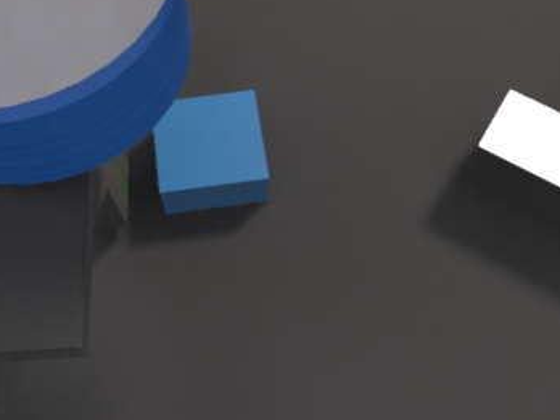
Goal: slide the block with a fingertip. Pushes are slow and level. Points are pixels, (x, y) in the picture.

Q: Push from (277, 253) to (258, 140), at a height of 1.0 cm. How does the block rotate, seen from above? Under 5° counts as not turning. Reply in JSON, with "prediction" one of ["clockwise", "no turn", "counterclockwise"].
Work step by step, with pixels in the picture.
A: In the picture, it goes mostly up.
The center of mass is at (210, 152). Projected to the push's height, it's at (209, 147).
The push's line passes right of the center of mass.
Pushing up, right of the center of mass, turns it counterclockwise.
Answer: {"prediction": "counterclockwise"}
